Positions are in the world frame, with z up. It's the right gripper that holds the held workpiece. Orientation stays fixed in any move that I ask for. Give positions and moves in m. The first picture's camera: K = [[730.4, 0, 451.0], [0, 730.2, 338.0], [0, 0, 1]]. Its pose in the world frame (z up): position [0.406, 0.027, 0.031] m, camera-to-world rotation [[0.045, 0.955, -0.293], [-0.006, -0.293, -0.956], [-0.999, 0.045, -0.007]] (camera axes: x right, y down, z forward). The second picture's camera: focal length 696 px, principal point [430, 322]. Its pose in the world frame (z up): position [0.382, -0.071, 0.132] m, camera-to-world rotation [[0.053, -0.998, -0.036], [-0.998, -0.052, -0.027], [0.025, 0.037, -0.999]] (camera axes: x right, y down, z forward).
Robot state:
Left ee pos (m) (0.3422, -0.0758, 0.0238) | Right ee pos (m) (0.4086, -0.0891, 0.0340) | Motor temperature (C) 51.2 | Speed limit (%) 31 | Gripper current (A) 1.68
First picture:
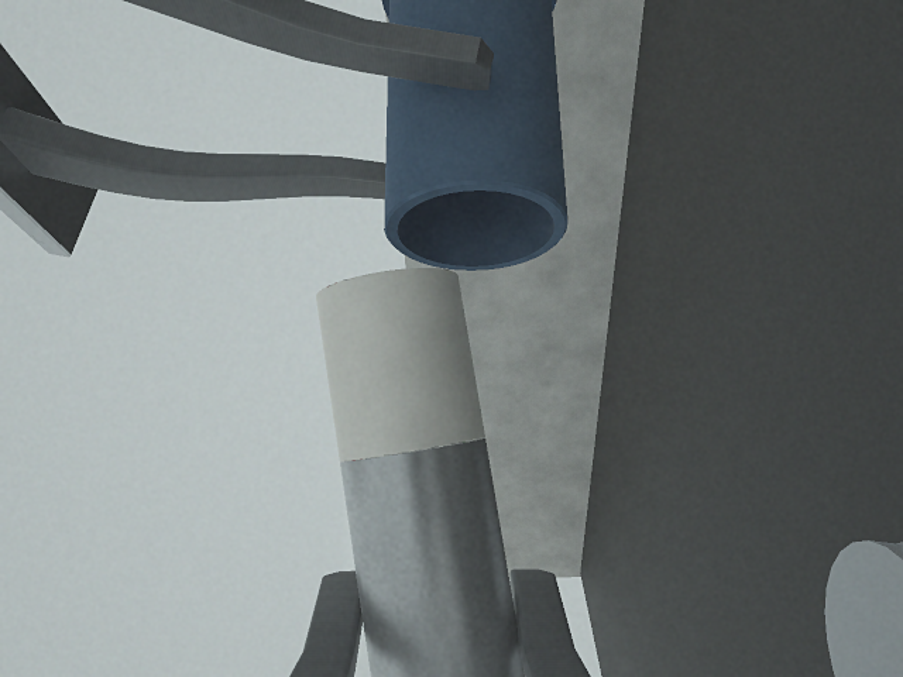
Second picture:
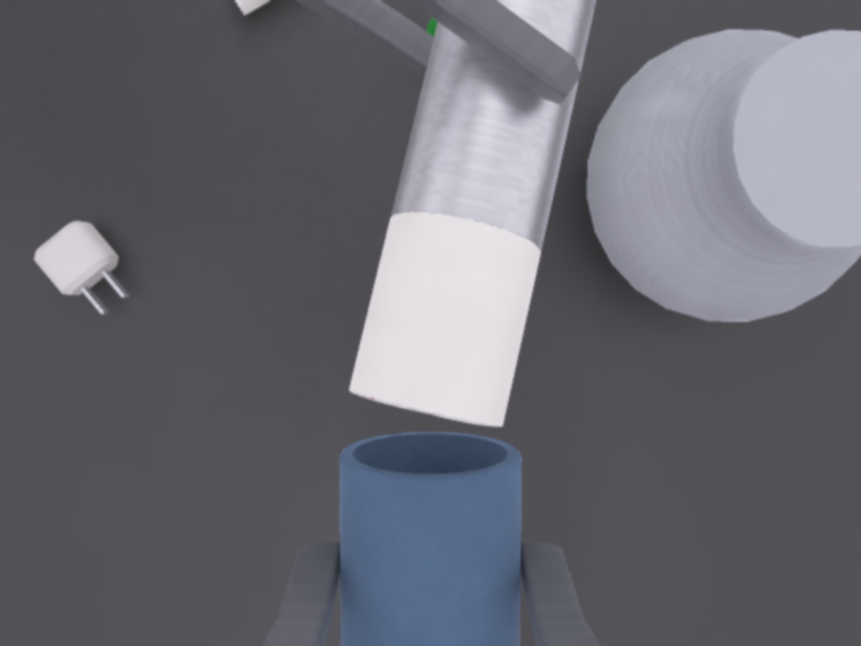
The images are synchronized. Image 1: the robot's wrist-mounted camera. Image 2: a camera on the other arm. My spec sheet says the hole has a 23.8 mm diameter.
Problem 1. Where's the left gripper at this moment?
(0.3422, -0.0758, 0.0238)

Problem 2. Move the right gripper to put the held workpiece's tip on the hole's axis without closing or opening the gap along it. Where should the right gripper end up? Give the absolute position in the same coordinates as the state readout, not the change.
(0.4091, -0.0901, 0.0208)

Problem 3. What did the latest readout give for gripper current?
1.68 A
